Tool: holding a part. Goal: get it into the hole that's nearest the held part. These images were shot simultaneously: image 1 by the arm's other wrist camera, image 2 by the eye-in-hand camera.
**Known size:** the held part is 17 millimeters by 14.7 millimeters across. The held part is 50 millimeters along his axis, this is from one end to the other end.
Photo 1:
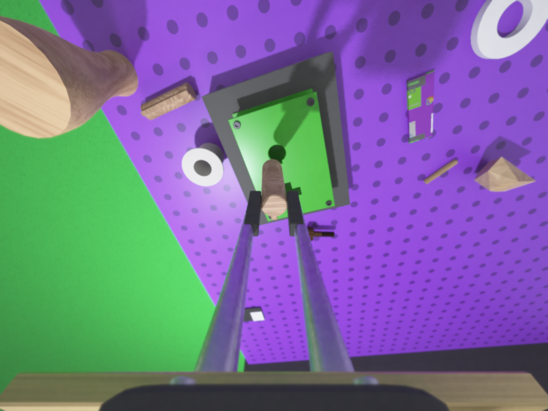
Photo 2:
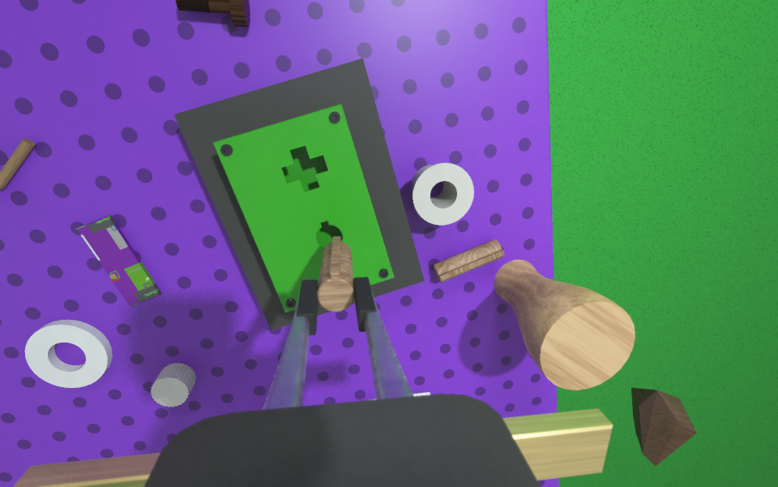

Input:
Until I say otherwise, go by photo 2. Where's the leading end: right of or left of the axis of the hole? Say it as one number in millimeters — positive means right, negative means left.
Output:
+4
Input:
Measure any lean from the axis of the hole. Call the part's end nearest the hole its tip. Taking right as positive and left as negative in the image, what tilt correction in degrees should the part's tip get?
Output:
-2°
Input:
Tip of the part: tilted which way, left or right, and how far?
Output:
2° to the right
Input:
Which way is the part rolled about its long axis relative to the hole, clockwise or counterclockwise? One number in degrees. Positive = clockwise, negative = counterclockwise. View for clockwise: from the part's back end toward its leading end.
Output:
+16
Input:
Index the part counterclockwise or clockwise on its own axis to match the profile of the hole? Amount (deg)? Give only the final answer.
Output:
16° counterclockwise
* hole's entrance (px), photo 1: [277, 153]
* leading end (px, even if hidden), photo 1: [272, 168]
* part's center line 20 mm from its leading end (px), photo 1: [272, 180]
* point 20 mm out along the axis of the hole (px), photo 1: [277, 162]
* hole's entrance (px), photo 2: [329, 238]
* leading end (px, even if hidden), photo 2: [337, 253]
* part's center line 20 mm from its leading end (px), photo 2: [336, 268]
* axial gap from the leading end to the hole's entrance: 29 mm
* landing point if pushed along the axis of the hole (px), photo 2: [336, 236]
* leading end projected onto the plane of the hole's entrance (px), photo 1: [272, 154]
